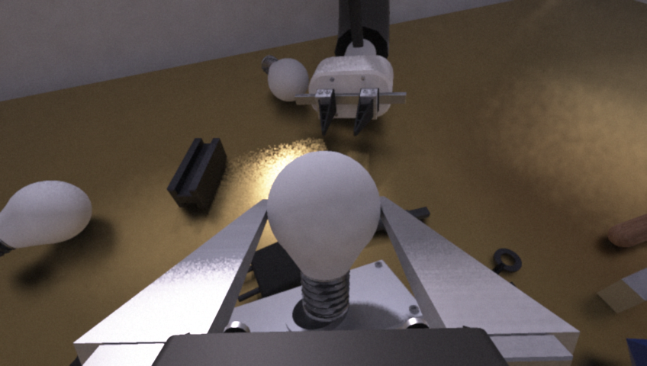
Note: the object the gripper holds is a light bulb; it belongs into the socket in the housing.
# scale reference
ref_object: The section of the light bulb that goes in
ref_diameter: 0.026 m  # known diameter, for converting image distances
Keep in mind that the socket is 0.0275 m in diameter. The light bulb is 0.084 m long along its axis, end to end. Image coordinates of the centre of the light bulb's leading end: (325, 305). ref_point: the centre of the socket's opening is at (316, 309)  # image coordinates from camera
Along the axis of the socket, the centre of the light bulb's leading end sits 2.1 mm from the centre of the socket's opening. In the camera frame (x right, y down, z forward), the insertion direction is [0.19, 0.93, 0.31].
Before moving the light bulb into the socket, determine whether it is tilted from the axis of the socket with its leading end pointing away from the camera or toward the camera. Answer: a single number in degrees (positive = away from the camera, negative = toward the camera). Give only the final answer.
2

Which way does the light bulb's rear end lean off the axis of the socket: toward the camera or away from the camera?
toward

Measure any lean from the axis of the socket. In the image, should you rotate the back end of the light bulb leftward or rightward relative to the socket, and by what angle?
Leftward, 10°

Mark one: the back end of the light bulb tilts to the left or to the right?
right
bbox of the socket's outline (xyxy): [292, 291, 341, 329]
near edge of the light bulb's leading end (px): (330, 321)
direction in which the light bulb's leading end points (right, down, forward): [0.02, 0.95, 0.32]
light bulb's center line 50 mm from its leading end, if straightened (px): (306, 223)
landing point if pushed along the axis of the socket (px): (326, 308)
